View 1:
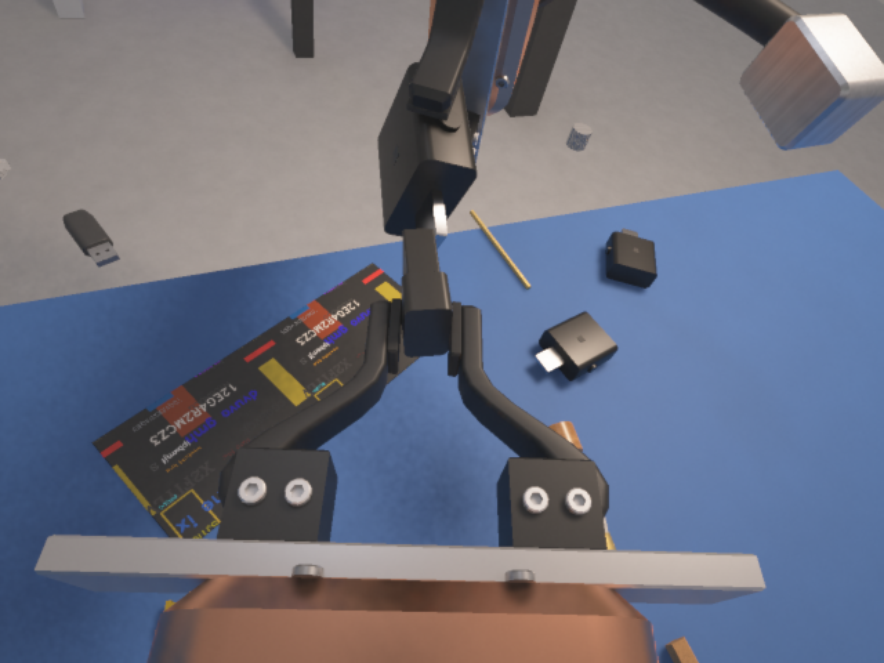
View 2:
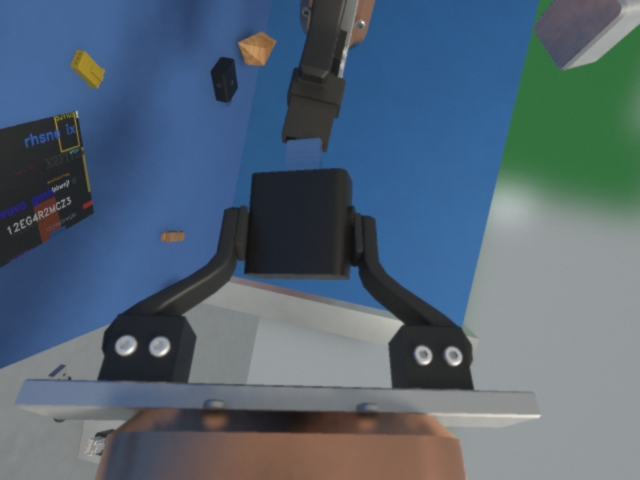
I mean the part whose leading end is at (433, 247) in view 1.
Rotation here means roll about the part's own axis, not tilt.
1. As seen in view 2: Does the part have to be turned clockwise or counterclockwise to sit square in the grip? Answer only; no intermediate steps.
Clockwise
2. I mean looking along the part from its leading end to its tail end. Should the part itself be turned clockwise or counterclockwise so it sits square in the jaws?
Counterclockwise
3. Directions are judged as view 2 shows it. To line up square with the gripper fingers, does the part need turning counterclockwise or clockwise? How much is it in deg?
Clockwise, 19.0°
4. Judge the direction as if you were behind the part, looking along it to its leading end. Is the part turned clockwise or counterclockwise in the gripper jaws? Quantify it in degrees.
Counterclockwise, 19.0°
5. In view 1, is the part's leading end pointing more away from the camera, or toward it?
Toward
